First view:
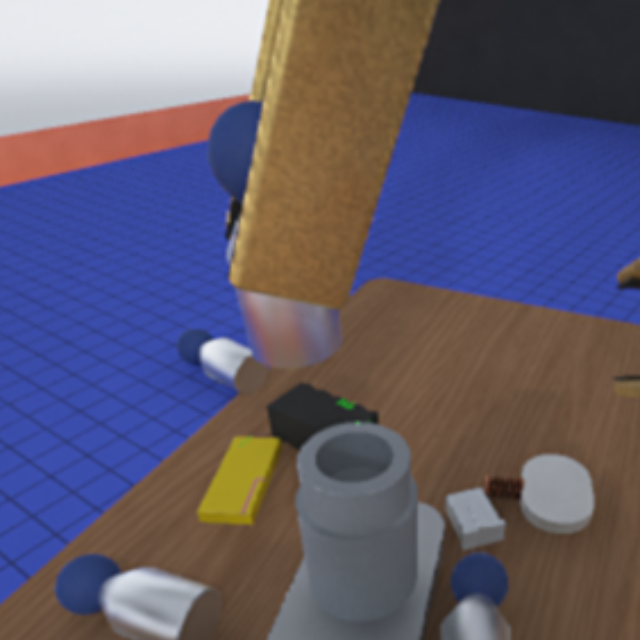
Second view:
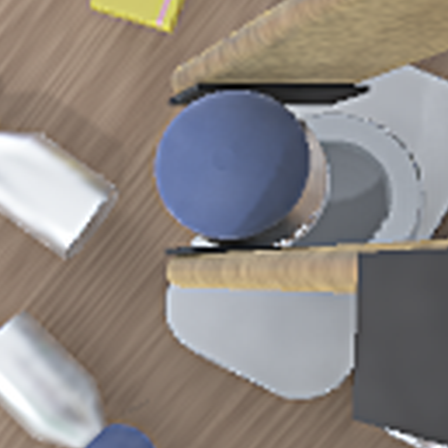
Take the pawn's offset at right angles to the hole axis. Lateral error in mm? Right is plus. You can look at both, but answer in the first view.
-11 mm
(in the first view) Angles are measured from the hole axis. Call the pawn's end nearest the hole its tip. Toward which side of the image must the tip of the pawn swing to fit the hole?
Left
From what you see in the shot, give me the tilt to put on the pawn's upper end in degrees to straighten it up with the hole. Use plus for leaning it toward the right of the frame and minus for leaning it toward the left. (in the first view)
3°
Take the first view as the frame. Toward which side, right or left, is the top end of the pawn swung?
left
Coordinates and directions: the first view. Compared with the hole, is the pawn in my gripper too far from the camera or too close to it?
It's too close to the camera.
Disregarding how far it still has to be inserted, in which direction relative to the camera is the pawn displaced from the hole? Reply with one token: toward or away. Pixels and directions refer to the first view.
toward
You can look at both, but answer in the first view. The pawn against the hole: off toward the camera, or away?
toward the camera
